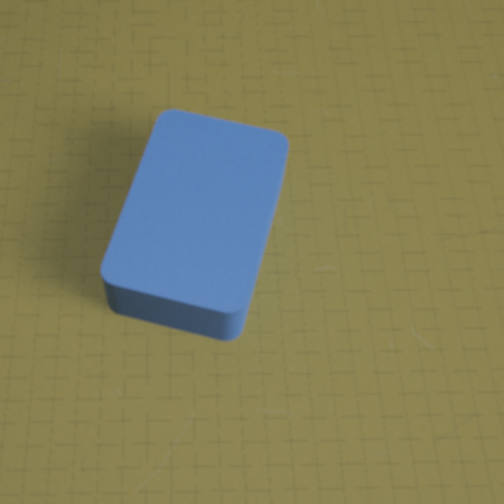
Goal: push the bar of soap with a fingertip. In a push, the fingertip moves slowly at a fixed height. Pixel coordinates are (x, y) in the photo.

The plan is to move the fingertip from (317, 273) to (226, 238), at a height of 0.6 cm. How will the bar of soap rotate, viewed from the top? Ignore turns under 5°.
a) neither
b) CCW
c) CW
a
